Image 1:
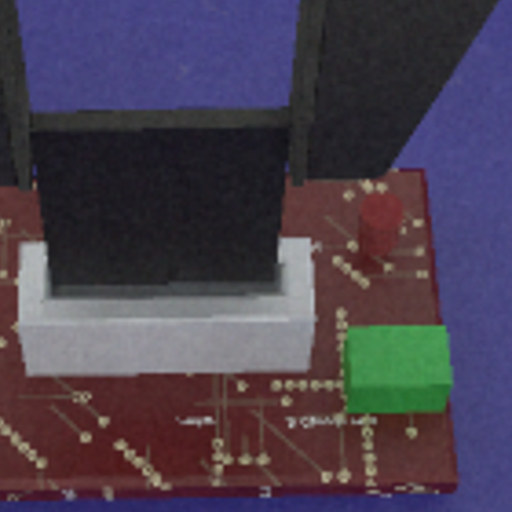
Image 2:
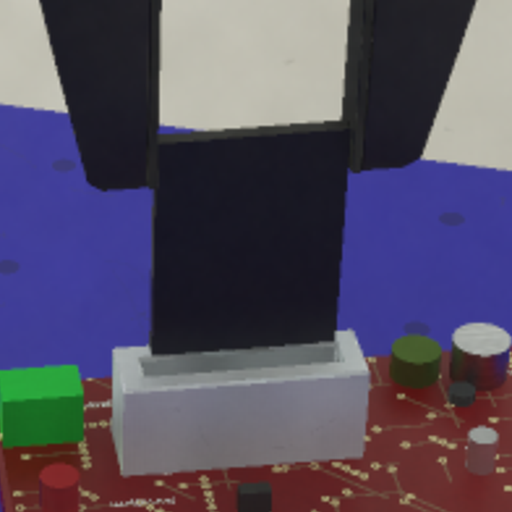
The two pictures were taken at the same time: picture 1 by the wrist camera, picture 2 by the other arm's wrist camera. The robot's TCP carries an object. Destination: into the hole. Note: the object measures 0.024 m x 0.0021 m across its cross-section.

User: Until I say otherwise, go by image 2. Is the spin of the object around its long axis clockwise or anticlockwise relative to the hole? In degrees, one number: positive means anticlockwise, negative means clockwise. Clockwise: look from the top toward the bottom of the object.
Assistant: 0
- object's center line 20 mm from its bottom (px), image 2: [248, 214]
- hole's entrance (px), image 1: [165, 279]
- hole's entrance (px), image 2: [239, 359]
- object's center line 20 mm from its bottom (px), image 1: [161, 183]
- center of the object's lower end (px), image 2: [242, 345]
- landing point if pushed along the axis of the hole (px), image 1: [162, 283]
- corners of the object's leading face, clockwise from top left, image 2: [149, 348], [331, 333], [335, 342], [151, 357]
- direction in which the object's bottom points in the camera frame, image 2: [0.06, 0.80, 0.60]
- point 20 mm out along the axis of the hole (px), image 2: [246, 228]
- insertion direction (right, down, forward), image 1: [0.02, 0.50, 0.87]
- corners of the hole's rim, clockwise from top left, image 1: [48, 266], [283, 261], [284, 292], [47, 296]
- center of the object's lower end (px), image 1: [162, 276]
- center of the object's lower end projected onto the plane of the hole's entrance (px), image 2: [241, 356]
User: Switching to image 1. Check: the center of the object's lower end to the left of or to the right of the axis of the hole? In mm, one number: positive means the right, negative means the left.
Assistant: -0.3
